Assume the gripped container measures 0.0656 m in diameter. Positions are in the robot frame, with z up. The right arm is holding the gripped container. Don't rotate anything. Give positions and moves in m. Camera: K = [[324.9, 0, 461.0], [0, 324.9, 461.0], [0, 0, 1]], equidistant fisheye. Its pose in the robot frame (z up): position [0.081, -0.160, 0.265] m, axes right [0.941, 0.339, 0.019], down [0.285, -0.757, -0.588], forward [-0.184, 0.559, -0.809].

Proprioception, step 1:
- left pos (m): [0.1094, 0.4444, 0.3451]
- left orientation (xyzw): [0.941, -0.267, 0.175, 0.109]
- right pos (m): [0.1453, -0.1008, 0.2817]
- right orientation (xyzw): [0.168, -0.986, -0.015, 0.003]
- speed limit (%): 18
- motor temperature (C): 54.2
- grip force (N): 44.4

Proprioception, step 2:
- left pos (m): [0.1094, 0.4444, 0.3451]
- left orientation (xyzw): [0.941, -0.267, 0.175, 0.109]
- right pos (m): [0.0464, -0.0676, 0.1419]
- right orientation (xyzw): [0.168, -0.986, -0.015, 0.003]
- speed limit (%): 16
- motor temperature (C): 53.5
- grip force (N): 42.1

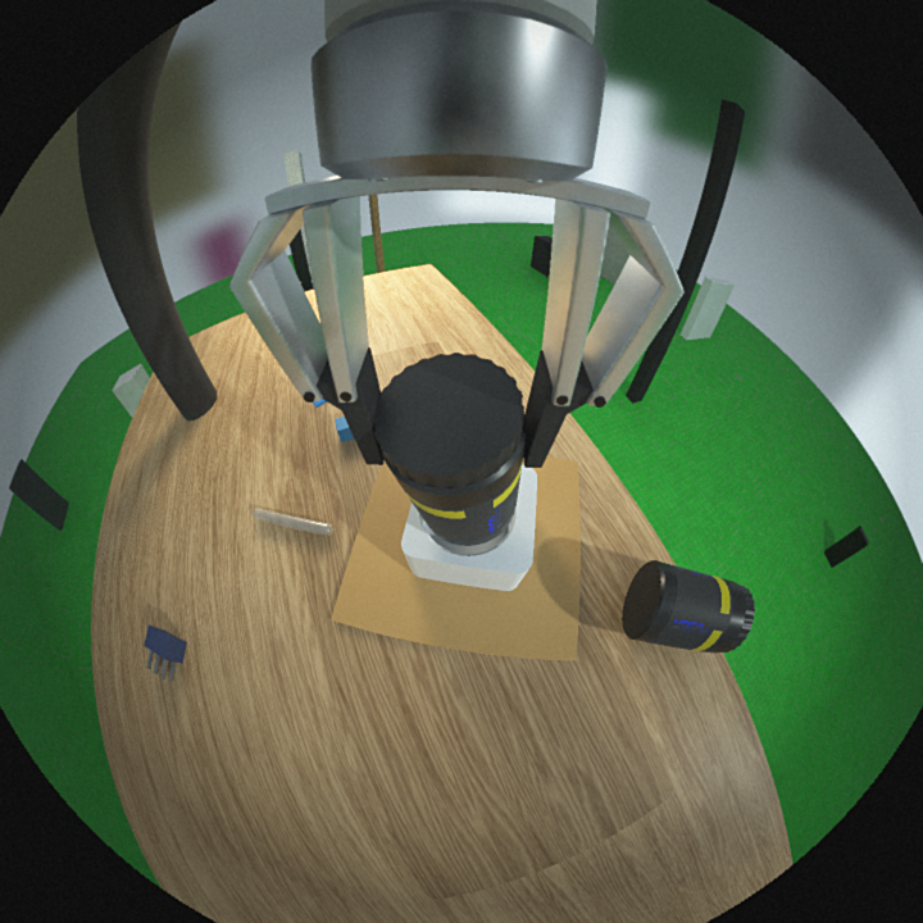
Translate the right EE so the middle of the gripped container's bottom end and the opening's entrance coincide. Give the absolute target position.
[0.0463, -0.0673, 0.1262]
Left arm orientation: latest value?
[0.941, -0.267, 0.175, 0.109]
